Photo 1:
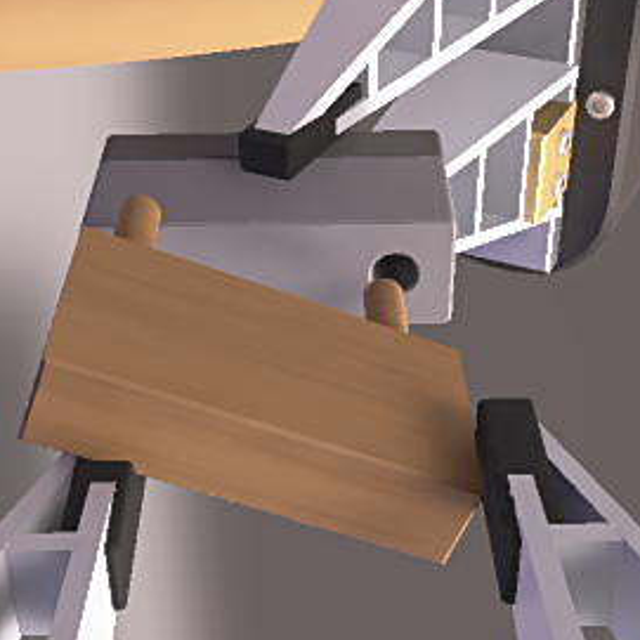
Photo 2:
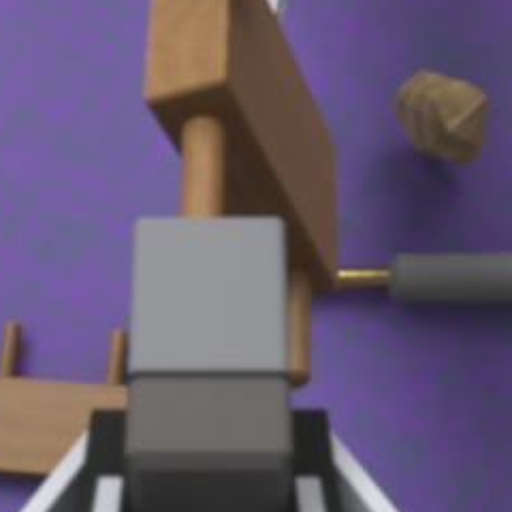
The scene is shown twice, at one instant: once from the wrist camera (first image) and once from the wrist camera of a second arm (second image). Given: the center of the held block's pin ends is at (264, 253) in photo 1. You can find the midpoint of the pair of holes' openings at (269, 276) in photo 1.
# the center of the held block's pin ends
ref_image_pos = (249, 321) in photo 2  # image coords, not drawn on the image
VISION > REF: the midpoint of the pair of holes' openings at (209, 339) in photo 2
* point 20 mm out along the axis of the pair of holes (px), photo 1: (264, 372)
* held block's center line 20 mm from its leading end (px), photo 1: (260, 344)
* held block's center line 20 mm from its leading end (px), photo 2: (252, 180)
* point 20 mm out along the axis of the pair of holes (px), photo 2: (209, 196)
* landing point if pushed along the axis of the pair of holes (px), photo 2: (250, 340)
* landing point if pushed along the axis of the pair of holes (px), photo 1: (264, 242)
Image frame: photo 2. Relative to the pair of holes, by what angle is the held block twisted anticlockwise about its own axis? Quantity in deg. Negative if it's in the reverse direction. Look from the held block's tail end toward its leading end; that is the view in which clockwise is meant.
-22
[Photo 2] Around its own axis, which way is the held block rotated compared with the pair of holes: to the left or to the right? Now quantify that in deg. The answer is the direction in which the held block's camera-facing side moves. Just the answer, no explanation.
22 degrees left
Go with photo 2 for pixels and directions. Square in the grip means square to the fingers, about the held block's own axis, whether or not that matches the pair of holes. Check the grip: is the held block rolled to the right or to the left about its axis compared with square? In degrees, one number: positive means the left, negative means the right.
22
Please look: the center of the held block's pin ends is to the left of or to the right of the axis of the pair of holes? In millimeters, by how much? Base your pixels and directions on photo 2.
4.6 mm right
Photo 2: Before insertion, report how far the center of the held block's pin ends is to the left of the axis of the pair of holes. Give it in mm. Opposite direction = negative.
-4.6
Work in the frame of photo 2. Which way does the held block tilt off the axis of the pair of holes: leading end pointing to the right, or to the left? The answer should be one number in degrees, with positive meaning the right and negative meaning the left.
-2
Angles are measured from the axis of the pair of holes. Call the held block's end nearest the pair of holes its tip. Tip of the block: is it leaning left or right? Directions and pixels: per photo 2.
Left.
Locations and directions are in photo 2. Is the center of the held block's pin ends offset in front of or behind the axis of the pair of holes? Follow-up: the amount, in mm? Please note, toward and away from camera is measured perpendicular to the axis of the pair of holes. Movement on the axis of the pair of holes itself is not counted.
0.5 mm behind
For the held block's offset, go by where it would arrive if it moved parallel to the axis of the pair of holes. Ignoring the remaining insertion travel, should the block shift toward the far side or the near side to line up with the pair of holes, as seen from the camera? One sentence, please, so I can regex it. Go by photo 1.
It should shift toward the far side.
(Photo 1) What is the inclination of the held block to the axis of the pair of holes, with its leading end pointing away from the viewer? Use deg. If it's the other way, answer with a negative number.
2
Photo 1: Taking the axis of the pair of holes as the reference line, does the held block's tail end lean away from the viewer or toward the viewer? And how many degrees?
2 degrees toward
